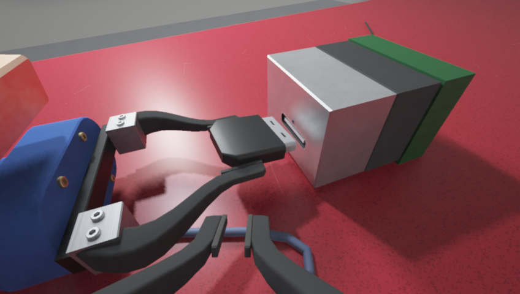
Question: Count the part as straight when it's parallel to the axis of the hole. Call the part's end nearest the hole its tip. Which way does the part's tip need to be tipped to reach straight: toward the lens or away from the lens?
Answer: Toward the lens, by 9°.
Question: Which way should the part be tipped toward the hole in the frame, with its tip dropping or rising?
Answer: rising
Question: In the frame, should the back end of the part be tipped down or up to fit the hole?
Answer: down
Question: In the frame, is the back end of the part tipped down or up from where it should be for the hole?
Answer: up
